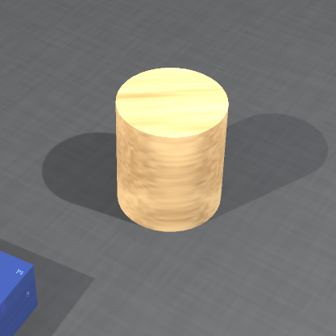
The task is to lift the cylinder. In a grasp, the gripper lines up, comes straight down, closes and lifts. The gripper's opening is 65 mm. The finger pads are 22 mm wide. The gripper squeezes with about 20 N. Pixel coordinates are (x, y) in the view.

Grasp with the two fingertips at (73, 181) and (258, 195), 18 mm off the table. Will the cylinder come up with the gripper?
Yes.
